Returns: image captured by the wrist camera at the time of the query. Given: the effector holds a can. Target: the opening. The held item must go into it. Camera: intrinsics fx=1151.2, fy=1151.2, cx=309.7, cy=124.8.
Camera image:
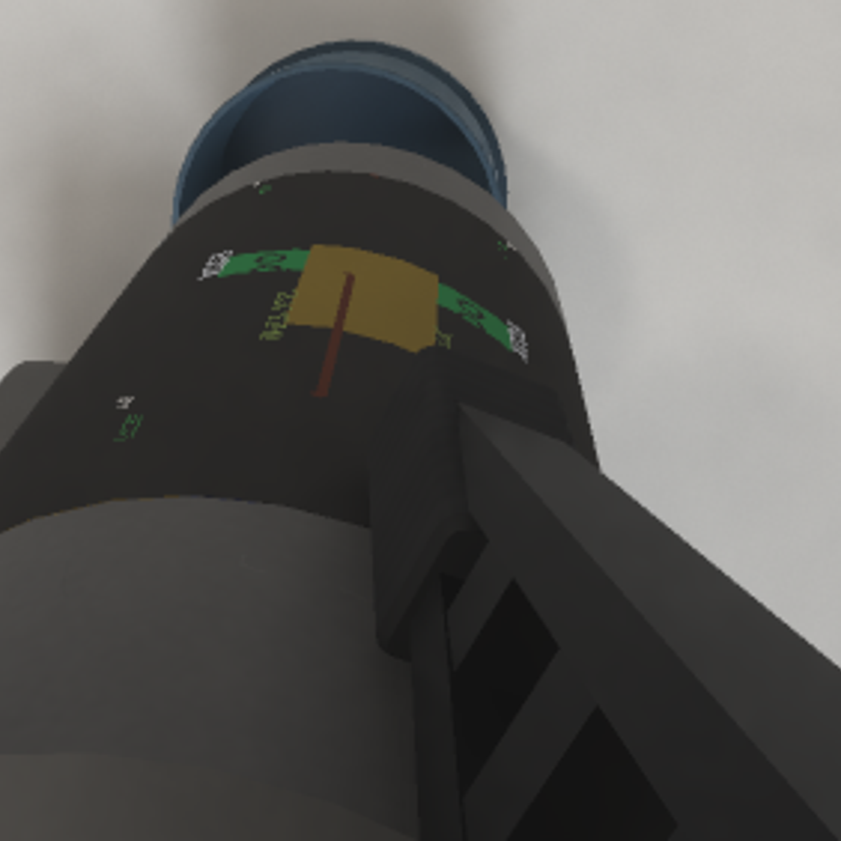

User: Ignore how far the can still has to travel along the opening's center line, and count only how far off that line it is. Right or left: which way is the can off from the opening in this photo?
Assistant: It's off to the right.
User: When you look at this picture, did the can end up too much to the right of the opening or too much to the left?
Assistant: right
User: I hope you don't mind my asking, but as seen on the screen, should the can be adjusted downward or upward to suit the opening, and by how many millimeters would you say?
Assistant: Upward, 3.7 mm
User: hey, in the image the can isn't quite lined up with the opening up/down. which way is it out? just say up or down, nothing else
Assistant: down
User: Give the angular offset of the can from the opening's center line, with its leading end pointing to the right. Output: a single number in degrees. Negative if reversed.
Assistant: 0
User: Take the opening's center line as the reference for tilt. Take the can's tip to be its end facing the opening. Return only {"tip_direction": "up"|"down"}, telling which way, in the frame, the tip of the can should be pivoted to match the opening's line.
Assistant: {"tip_direction": "down"}
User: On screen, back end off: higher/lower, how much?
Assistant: Lower, 7°
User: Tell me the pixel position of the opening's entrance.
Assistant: (334, 228)
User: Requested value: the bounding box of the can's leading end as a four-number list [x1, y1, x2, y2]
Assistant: [159, 155, 547, 517]
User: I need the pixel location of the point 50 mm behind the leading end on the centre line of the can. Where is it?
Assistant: (297, 586)
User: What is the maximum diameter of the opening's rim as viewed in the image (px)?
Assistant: 320 px
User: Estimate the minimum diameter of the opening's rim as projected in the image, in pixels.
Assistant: 310 px
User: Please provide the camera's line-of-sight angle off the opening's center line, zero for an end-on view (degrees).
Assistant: 13°
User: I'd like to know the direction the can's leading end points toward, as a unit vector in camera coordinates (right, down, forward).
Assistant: [0.12, -0.23, 0.97]
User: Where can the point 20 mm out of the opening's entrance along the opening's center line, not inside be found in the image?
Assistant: (321, 254)
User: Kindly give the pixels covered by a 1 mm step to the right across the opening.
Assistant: 5.8
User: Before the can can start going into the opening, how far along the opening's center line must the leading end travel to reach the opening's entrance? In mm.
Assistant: Unclear from nearly end-on: about 47 to 68 mm. A side view would settle it.
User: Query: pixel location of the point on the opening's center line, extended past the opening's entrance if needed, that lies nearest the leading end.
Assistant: (291, 313)
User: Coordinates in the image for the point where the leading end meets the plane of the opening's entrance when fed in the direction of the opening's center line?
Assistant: (378, 250)
